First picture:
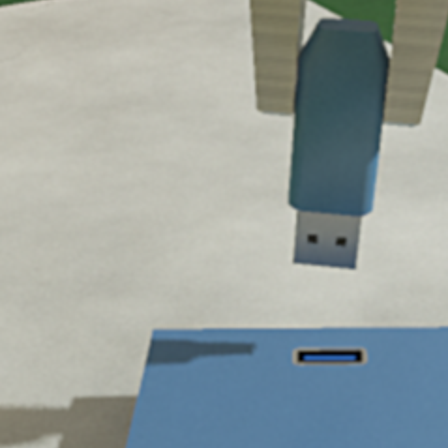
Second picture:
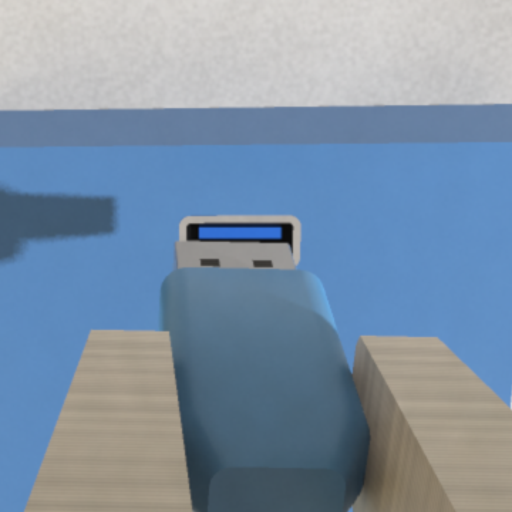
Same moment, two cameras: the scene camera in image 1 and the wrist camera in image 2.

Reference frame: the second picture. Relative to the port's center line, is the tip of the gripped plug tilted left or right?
left
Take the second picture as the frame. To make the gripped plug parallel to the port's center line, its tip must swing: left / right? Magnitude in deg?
right, 5°
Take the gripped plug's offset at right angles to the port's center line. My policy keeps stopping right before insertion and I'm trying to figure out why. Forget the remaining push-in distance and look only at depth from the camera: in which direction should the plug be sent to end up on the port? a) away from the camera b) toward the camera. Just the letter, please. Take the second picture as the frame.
a
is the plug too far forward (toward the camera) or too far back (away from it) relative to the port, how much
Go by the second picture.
too far forward, 4.7 mm
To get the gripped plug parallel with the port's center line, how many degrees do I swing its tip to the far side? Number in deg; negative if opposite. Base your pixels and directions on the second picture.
1
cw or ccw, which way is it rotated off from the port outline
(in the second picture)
cw
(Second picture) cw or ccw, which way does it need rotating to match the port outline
ccw
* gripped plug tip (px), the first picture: (325, 262)
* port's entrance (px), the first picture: (329, 356)
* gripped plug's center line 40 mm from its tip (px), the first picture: (344, 55)
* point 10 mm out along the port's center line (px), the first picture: (329, 310)
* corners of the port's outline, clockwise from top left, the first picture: (297, 350), (362, 350), (362, 362), (296, 363)
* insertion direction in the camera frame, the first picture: [0.06, 0.85, 0.53]
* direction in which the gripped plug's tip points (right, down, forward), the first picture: [-0.03, 0.83, 0.55]
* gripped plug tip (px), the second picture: (230, 261)
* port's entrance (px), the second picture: (239, 242)
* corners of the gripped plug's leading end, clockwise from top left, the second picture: (174, 239), (289, 242), (285, 282), (172, 279)
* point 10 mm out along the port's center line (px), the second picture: (238, 275)
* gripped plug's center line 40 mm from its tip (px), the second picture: (268, 464)
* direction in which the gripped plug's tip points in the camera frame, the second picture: [-0.01, -0.51, 0.86]
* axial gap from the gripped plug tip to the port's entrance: 17.7 mm
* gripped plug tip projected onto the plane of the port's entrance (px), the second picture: (232, 204)
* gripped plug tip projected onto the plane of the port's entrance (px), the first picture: (325, 344)
